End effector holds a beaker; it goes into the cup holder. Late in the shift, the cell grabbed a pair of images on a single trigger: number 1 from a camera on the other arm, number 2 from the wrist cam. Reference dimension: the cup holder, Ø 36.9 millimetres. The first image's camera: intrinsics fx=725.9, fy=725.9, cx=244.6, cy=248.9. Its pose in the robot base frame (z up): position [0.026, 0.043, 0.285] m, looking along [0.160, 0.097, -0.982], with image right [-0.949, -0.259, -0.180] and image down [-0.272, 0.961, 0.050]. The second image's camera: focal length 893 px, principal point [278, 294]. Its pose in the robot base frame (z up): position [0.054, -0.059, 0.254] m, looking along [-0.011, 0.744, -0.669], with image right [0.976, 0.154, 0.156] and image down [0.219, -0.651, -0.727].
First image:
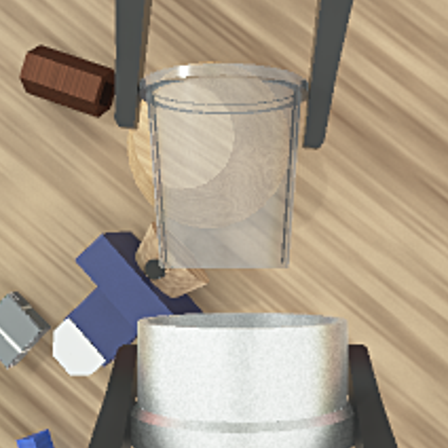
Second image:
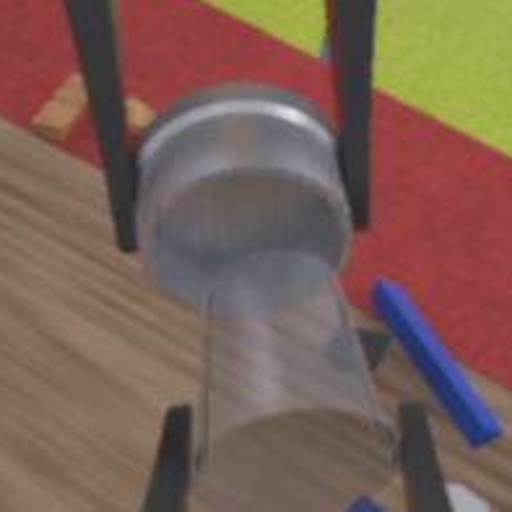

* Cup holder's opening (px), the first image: [242, 319]
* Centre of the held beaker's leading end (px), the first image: [224, 268]
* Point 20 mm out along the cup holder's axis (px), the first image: [242, 216]
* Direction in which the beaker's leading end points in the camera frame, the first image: [0.00, 1.00, -0.02]
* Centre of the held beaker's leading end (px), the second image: [271, 298]
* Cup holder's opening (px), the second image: [247, 249]
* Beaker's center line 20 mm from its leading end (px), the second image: [284, 386]
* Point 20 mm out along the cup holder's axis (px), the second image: [257, 331]
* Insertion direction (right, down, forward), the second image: [-0.11, -0.74, 0.67]
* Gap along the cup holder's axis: 10.0 mm
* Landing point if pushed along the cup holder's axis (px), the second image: [266, 260]
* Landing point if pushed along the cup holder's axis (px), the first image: [224, 318]
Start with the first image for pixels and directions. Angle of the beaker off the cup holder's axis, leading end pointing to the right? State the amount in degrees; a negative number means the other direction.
0
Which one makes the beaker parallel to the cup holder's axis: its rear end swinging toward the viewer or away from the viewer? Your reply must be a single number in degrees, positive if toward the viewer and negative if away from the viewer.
0
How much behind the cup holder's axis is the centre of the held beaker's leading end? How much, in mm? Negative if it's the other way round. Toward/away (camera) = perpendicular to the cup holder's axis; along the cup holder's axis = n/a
3.3
